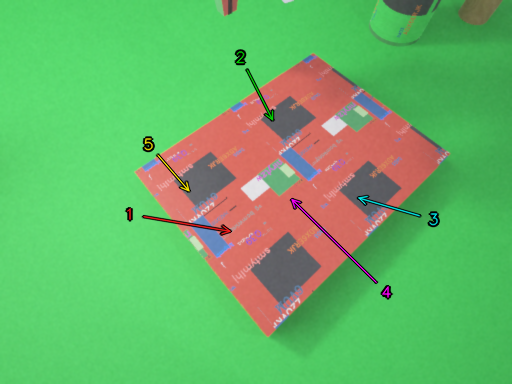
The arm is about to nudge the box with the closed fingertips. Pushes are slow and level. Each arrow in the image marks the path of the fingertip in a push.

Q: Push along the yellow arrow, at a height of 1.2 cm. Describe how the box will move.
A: It slides, and turns counterclockwise by about 10° (seen from above).
